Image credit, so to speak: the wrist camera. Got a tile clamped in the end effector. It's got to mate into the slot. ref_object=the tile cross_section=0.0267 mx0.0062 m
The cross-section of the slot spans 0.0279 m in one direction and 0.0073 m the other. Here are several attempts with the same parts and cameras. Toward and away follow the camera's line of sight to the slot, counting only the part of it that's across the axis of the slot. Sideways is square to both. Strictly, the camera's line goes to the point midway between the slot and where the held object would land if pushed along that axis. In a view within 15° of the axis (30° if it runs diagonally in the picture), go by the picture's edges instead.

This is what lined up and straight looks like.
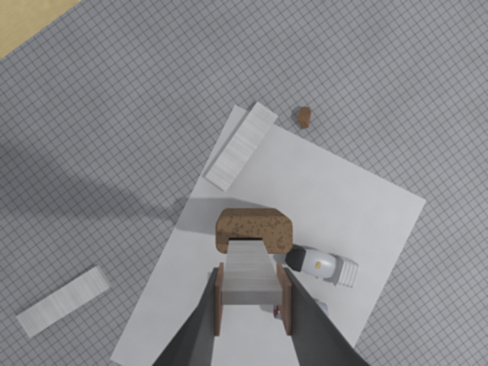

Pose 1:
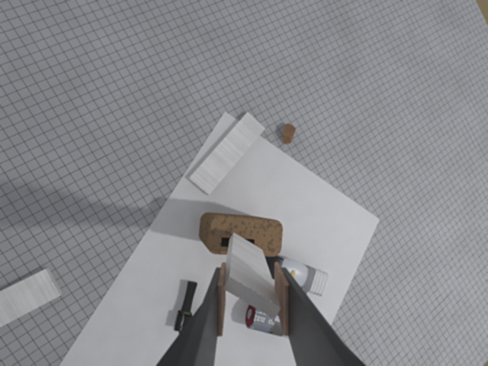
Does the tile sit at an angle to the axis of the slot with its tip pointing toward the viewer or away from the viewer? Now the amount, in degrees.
10° away
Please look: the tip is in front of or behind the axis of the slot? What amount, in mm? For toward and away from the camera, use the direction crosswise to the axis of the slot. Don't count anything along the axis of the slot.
4.3 mm behind
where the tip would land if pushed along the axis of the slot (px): (243, 243)

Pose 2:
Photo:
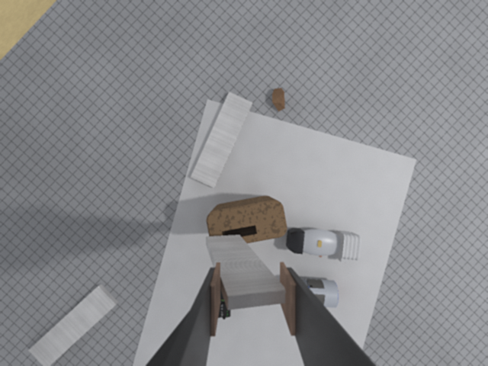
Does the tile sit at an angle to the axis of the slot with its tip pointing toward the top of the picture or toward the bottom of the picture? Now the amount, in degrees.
3° up
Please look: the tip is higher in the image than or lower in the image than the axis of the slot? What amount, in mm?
4.1 mm lower
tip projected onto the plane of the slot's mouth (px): (223, 237)

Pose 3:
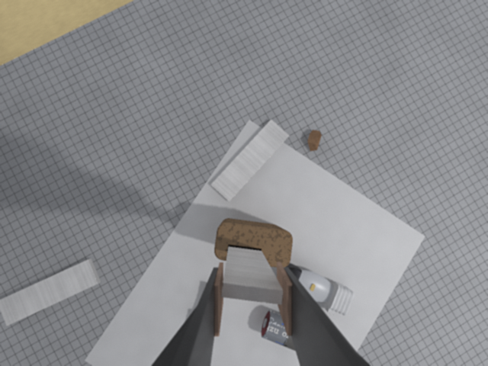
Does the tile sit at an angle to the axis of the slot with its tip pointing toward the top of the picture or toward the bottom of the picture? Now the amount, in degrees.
0°
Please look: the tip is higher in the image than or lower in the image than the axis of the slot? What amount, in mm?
0.0 mm
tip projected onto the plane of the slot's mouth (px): (244, 251)

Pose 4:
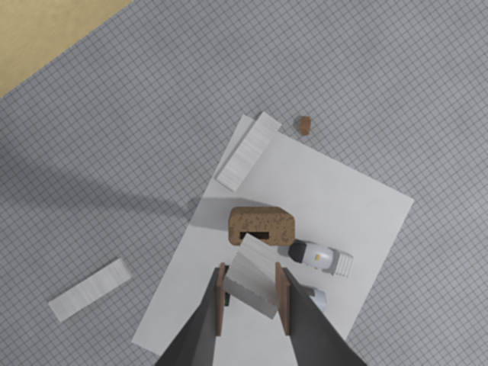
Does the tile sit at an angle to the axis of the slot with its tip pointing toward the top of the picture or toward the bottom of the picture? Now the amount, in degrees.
0°
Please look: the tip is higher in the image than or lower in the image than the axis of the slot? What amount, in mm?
1.6 mm higher
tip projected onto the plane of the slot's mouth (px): (256, 234)

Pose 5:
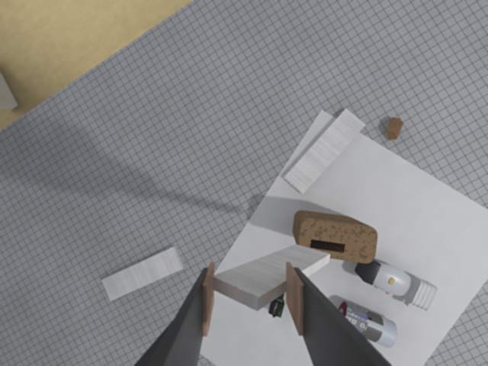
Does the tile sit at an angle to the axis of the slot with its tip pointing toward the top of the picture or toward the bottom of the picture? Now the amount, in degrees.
2° down
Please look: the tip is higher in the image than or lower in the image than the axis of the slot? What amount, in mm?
0.7 mm higher
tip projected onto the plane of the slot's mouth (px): (307, 244)

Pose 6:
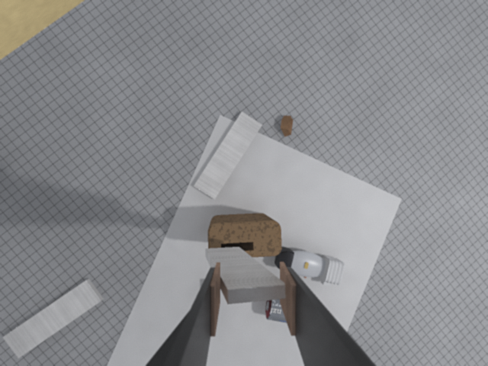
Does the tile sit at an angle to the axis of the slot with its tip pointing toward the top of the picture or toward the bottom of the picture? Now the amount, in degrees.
3° down
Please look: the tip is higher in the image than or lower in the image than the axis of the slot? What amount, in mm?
0.8 mm higher
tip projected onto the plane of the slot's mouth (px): (222, 246)

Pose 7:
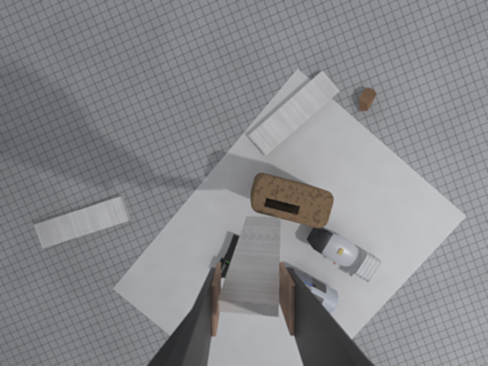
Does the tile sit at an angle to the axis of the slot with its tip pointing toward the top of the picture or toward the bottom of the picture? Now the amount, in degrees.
11° up
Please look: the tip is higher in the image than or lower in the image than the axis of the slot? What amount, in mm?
10.5 mm lower
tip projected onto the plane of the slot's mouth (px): (263, 219)
